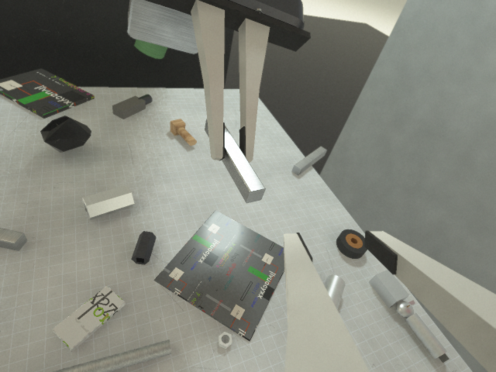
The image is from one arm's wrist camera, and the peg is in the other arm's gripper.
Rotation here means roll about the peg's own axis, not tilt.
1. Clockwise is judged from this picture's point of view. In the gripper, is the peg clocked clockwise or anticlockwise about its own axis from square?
anticlockwise
